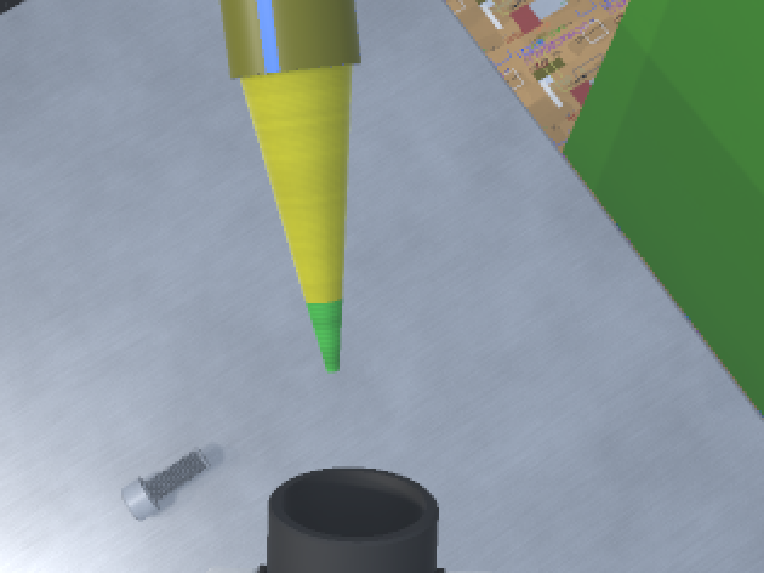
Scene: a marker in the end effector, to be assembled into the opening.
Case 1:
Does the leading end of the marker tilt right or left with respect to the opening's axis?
Right
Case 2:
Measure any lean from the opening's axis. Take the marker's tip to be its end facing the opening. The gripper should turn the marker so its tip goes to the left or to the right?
So the tip goes to the left.
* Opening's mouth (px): [353, 501]
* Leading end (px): [332, 370]
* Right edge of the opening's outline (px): [425, 503]
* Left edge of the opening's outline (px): [281, 499]
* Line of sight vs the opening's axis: 64°
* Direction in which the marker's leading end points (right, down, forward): [0.11, 0.98, 0.18]
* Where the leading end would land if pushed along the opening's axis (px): [330, 499]
